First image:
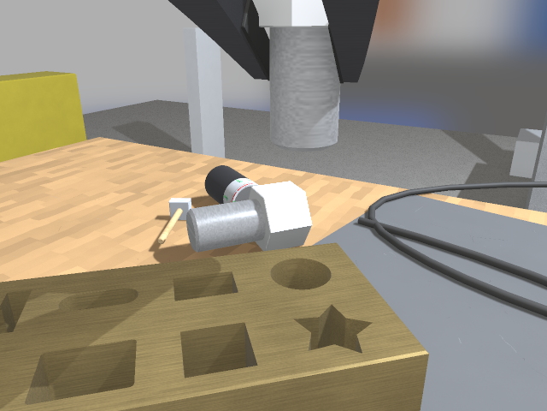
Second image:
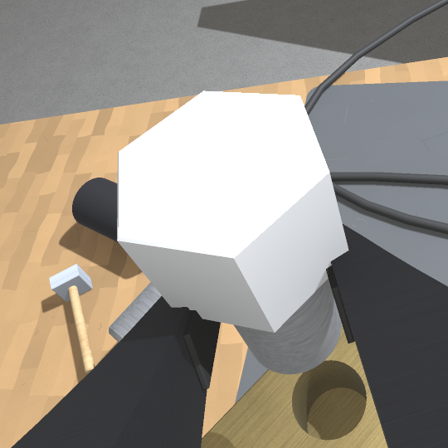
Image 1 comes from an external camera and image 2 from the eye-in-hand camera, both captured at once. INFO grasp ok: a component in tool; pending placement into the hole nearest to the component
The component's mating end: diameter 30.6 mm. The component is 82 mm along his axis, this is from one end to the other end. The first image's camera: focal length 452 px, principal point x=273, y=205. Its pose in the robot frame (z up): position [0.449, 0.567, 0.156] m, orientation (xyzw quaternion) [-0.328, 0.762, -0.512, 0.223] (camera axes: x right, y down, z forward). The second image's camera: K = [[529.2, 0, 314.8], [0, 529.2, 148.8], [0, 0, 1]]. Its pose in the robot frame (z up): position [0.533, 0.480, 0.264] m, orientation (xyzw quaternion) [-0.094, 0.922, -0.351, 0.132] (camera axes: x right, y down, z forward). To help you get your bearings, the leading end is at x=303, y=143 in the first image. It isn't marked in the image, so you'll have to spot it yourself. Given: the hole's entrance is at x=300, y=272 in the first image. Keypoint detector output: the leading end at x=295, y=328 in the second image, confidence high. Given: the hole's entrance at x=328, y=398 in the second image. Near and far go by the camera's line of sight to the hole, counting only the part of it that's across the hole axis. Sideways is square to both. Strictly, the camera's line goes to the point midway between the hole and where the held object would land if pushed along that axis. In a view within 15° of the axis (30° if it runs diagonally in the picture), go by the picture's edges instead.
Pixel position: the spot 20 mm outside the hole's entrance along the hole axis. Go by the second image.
x=320, y=380
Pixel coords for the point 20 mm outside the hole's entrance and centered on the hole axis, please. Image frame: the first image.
x=301, y=237
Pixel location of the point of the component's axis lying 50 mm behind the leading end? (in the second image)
x=255, y=243
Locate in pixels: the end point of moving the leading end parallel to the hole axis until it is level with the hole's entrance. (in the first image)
x=300, y=273
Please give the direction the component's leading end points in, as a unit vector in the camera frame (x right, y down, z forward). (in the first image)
[0.00, 0.93, 0.38]
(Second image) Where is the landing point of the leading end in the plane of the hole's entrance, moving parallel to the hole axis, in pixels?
x=328, y=398
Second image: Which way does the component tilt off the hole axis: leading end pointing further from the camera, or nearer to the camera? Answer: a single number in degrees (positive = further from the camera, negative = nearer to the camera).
0
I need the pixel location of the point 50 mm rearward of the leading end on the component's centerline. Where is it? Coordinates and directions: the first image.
x=306, y=26
